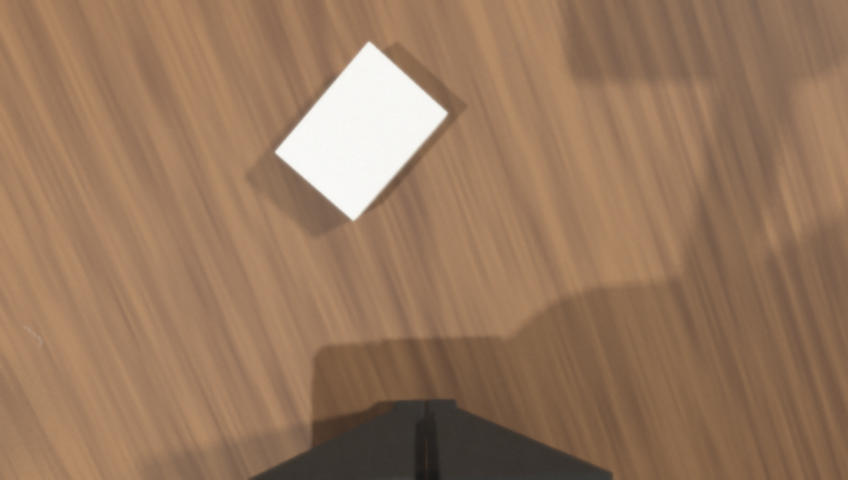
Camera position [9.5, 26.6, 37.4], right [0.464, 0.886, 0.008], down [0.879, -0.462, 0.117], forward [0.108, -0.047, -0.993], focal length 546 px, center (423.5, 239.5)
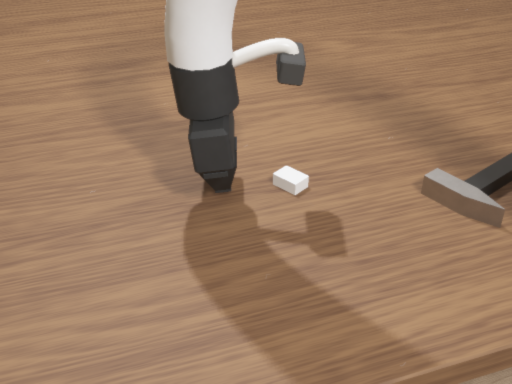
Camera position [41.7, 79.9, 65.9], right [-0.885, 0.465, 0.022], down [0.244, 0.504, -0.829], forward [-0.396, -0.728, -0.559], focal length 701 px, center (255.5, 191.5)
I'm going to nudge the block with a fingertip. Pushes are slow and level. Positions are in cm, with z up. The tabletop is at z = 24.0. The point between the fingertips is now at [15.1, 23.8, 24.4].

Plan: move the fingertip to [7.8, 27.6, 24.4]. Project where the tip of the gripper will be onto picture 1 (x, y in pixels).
[426, 92]

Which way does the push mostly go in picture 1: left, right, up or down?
up

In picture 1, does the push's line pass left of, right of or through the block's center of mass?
Right of it

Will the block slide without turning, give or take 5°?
No.
